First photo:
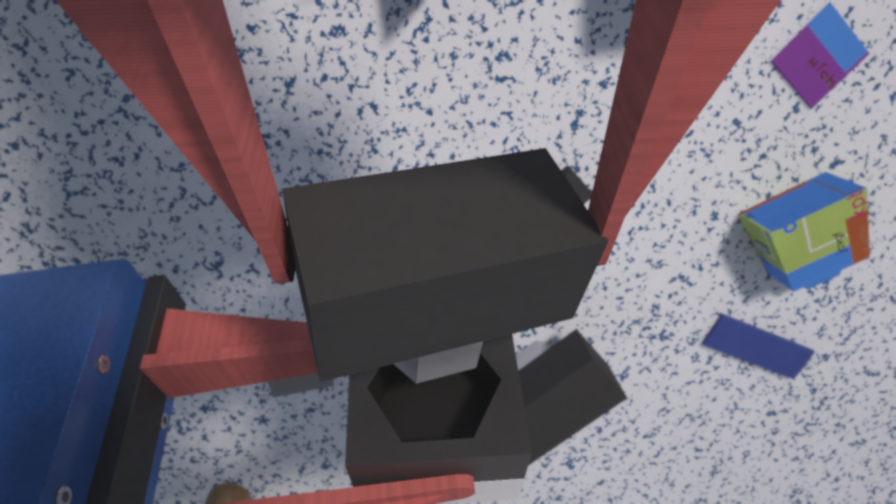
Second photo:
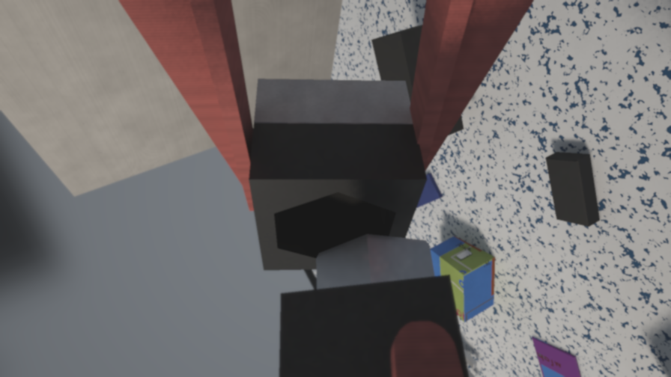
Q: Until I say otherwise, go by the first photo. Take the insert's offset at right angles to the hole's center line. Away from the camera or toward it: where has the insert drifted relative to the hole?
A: Away from it
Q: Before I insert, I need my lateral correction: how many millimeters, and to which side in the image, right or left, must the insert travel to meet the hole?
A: 0.8 mm, right
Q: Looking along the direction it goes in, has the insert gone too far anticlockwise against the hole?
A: Yes
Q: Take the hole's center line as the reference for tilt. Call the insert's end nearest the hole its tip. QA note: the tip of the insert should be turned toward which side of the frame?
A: Right
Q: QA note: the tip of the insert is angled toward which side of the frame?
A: Left
